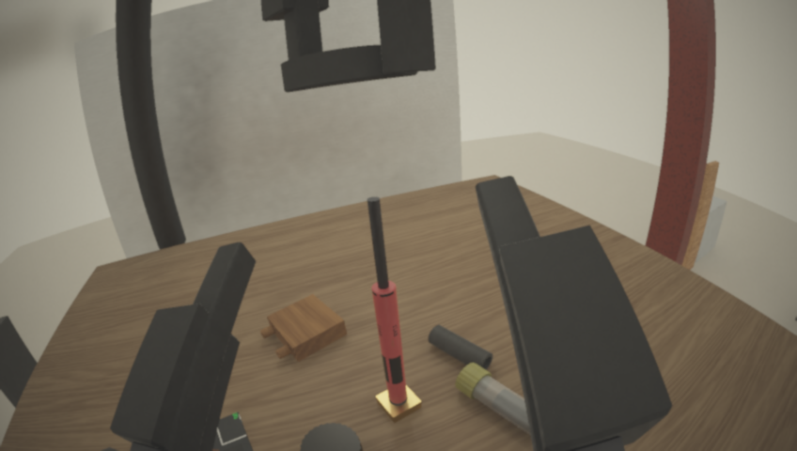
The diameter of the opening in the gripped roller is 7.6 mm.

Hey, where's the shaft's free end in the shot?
(373, 198)

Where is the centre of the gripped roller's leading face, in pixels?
(350, 82)

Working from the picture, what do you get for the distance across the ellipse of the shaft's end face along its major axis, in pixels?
13

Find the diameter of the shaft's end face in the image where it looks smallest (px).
4

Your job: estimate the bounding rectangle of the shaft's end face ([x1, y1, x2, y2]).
[366, 196, 379, 201]

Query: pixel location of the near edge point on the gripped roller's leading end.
(349, 81)

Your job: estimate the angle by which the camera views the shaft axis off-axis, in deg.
70

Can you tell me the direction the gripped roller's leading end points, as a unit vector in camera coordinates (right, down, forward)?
[0.10, 0.91, 0.40]

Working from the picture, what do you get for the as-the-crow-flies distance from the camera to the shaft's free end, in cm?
15.1 cm

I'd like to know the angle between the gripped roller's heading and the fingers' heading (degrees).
2

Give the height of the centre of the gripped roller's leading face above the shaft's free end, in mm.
49.8

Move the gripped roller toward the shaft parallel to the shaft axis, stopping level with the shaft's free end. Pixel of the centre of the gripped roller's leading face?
(364, 202)

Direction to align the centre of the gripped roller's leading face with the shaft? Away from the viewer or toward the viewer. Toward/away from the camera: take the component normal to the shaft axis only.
Away

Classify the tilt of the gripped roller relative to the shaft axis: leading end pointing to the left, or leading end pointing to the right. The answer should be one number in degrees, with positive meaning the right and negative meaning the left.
+1

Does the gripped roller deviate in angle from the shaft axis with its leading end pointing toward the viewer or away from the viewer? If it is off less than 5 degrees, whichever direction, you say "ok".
ok

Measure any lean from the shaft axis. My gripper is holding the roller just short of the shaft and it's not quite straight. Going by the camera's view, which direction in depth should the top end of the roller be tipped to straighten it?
Toward the camera
